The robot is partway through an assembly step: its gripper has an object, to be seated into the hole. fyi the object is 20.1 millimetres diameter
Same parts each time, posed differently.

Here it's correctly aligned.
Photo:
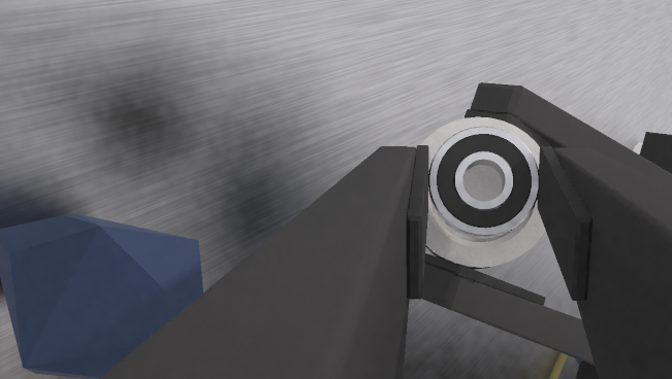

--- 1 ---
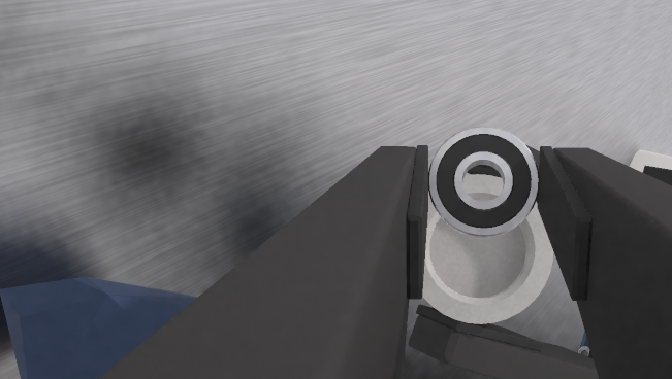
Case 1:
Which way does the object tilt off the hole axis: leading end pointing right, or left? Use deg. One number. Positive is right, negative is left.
2

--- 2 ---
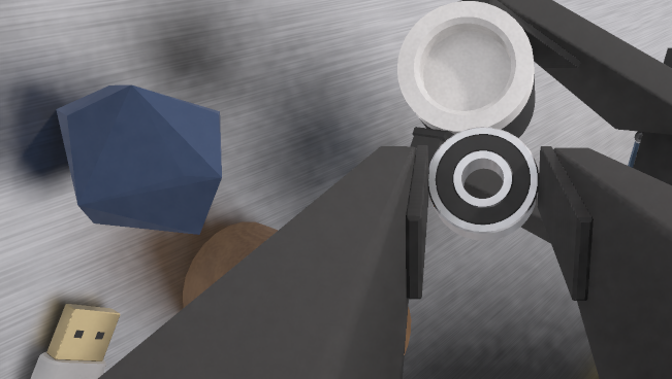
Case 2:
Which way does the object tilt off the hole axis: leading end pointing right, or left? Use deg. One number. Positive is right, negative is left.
-3
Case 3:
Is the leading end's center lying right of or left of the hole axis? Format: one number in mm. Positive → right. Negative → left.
5.2
